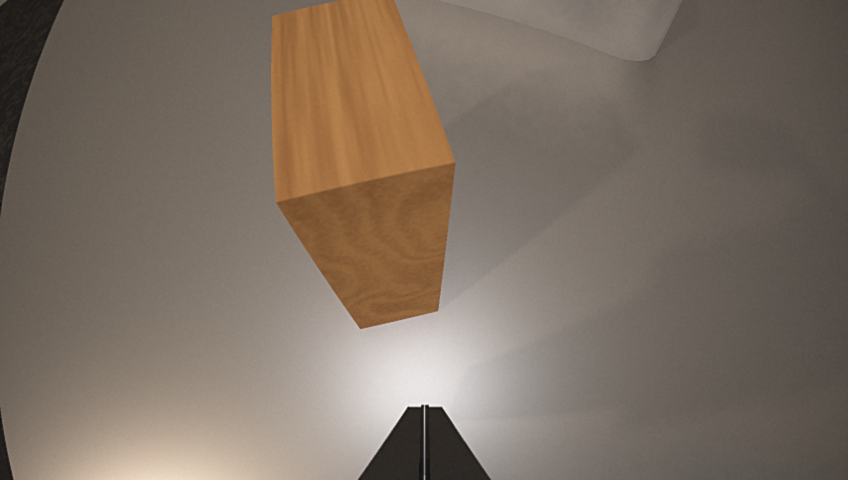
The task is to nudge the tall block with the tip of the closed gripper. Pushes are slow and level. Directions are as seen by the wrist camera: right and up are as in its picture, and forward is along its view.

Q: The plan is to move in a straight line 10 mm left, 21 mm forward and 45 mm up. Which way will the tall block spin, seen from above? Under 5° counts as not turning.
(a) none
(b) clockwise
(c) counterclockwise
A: a
